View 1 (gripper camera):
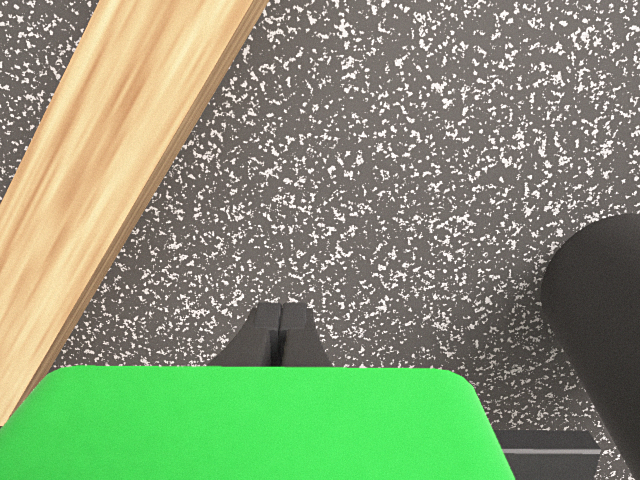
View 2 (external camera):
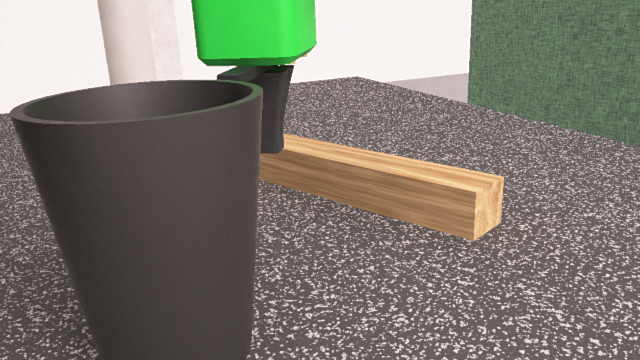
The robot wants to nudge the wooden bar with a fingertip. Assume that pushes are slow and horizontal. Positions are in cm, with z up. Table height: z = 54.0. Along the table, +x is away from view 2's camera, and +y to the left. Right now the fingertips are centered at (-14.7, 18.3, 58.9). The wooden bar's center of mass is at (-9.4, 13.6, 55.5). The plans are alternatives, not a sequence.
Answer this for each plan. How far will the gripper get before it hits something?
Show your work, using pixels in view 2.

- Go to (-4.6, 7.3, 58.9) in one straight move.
Path of the gripper's tip: (269, 150) to (425, 108)
Height above the table: 4.9 cm to 4.9 cm
Nothing is in the way.
Answer: All the way

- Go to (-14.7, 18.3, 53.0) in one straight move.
Path of the gripper's tip: (269, 150) to (276, 241)
Height above the table: 4.9 cm to -1.0 cm
After 5.0 cm, a finger hits the table at (261, 231).
Answer: About 5.0 cm

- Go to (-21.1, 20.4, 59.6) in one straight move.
Path of the gripper's tip: (269, 150) to (211, 172)
Height above the table: 4.9 cm to 5.6 cm
After 2.2 cm, the body of the gripper hits the cup at (189, 79).
Answer: About 2.2 cm
